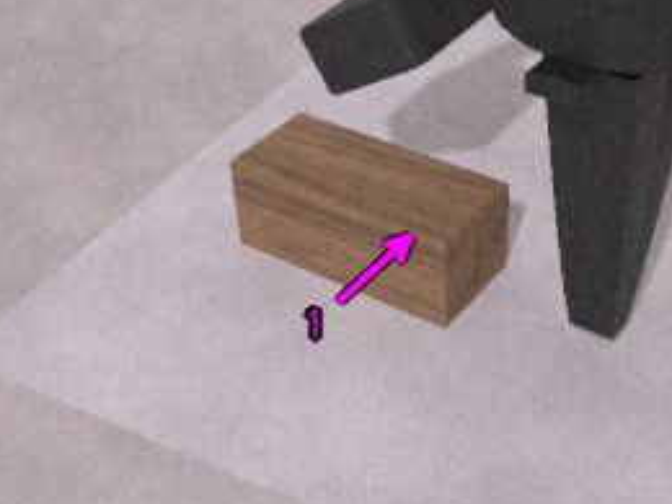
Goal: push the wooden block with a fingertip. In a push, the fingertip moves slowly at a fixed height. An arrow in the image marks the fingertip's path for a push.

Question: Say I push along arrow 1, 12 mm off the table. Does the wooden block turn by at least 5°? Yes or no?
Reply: Yes
